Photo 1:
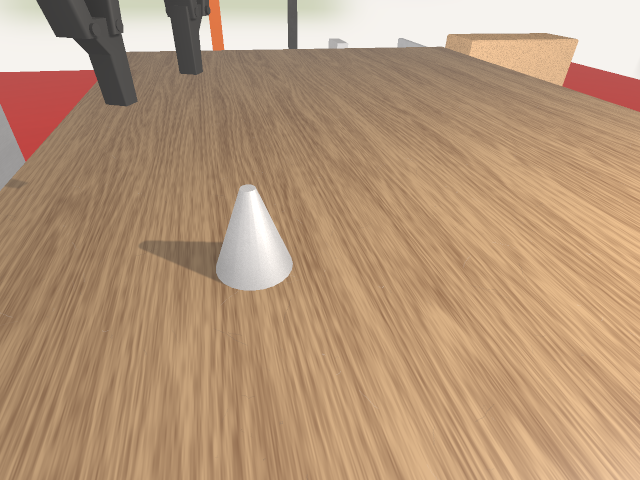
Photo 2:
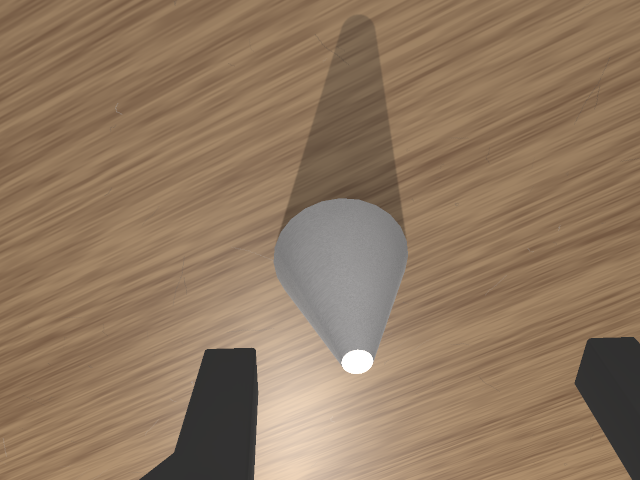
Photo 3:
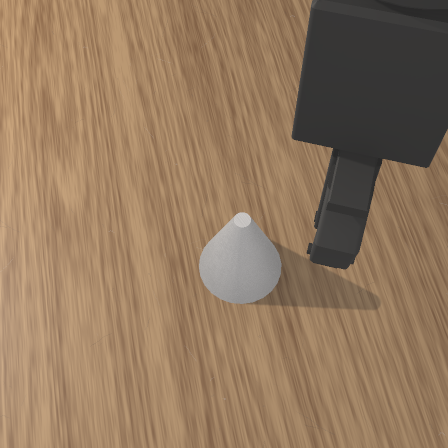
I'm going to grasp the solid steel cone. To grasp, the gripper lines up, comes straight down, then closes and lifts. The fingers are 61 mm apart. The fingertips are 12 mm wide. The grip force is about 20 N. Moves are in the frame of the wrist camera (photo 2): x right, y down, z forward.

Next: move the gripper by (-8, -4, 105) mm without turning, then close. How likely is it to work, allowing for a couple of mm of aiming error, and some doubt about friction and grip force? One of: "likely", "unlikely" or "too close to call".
too close to call

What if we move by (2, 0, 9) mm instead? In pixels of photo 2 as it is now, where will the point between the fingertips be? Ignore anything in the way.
(423, 357)

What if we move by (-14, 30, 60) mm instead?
(336, 426)

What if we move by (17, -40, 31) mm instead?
(470, 171)

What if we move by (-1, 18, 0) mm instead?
(415, 464)

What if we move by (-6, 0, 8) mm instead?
(384, 359)

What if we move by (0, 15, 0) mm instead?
(421, 445)
